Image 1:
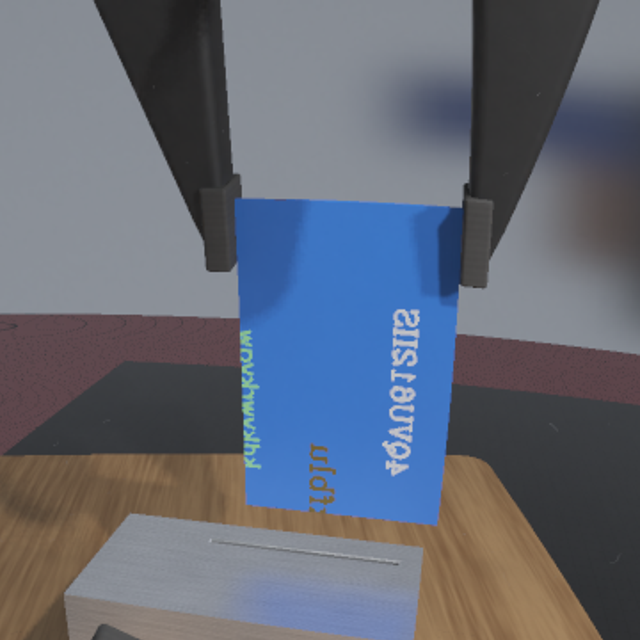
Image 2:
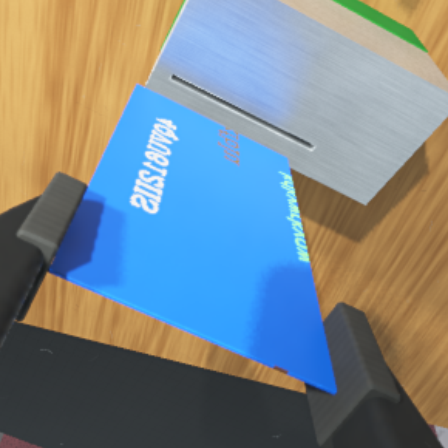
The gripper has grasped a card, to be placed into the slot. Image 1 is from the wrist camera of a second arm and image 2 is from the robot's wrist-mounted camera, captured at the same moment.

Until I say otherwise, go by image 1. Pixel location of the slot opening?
(303, 551)
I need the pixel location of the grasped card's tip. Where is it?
(340, 514)
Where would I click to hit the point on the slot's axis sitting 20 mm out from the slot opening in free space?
(306, 487)
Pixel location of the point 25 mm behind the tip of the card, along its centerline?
(343, 433)
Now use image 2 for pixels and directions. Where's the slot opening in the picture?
(243, 113)
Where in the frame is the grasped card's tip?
(213, 122)
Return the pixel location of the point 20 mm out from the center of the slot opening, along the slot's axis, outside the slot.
(242, 144)
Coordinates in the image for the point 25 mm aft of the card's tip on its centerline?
(210, 160)
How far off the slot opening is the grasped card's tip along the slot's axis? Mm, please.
12.2 mm
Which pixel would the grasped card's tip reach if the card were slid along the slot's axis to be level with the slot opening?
(216, 104)
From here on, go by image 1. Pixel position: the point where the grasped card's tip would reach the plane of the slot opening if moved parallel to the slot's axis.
(338, 552)
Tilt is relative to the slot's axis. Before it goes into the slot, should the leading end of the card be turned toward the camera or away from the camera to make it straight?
toward
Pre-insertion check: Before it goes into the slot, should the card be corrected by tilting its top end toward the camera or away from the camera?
Its top end should be tilted 6° away from the camera.
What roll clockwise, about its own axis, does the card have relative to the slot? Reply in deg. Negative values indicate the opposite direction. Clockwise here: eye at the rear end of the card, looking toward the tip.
0
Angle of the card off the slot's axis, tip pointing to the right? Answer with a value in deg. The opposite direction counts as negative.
+1
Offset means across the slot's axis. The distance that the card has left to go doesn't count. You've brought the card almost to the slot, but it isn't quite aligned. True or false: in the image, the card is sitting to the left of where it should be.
False
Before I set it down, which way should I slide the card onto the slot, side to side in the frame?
Left
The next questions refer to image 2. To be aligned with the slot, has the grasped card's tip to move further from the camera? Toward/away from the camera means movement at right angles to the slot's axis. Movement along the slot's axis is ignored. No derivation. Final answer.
Yes
